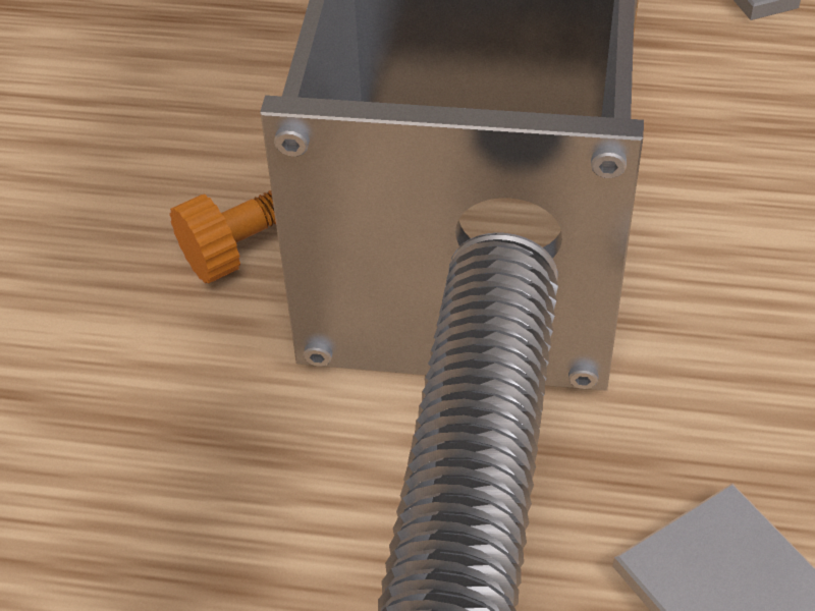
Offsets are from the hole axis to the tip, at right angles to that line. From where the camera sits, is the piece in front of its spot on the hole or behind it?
in front

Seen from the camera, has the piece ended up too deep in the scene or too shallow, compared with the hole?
Too shallow

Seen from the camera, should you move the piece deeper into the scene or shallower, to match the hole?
Deeper

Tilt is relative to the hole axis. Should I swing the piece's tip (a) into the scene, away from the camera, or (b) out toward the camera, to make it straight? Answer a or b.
b

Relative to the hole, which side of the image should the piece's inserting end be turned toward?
Left

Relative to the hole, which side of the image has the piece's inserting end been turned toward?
Right
